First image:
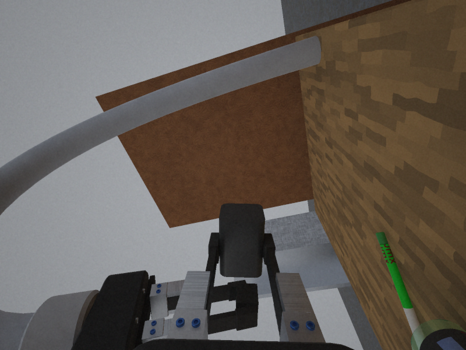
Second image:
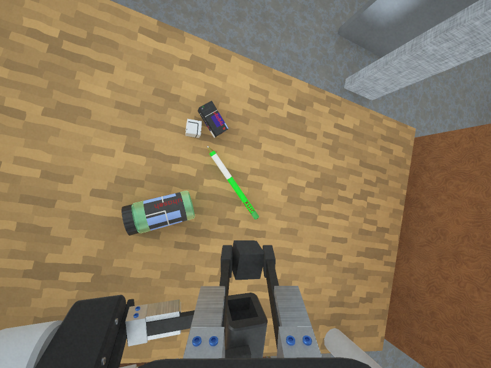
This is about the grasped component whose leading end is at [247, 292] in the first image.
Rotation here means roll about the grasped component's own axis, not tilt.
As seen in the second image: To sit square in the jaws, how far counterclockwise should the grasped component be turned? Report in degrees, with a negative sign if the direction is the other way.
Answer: -16

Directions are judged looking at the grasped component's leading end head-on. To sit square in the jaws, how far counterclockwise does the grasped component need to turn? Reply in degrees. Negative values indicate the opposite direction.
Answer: 16

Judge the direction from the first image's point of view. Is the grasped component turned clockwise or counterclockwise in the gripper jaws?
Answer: Clockwise
